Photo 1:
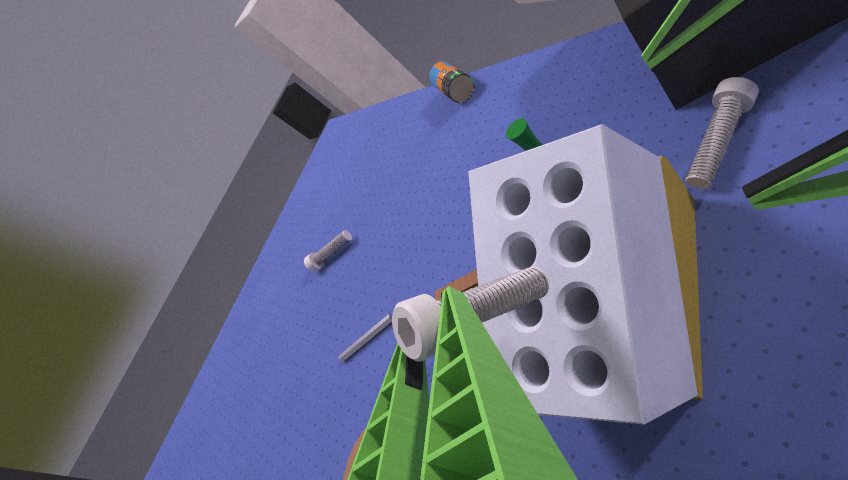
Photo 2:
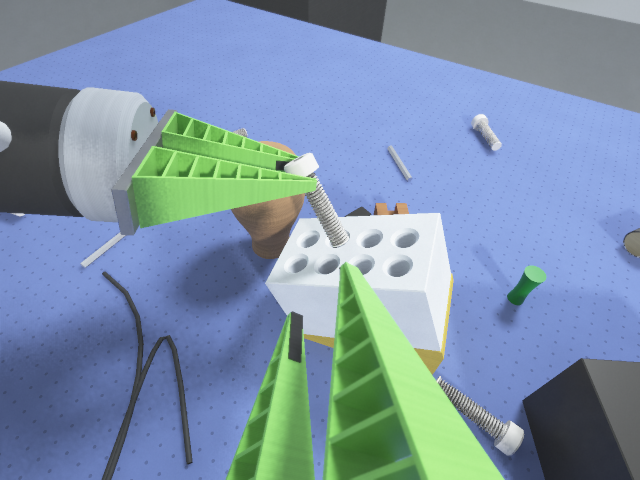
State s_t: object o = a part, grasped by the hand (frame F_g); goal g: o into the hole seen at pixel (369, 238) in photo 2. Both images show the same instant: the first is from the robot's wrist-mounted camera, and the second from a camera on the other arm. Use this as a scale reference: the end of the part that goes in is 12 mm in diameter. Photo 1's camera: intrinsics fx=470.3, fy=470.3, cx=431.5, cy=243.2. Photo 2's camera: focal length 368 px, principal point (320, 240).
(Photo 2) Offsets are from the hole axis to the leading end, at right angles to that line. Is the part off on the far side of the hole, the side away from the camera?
No

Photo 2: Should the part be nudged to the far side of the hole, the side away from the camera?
Yes

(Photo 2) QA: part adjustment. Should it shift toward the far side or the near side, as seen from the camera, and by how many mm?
Far side, 4.3 mm

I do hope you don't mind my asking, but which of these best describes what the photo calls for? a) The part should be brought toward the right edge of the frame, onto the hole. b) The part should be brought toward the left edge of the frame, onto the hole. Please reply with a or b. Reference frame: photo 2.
a

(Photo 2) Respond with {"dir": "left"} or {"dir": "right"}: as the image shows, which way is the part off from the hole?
{"dir": "left"}

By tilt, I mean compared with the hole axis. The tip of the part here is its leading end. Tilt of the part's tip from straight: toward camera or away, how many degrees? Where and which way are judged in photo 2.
Toward, 20°

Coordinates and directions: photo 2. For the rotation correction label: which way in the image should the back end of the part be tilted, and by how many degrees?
Right, 5°

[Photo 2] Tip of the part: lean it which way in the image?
Left
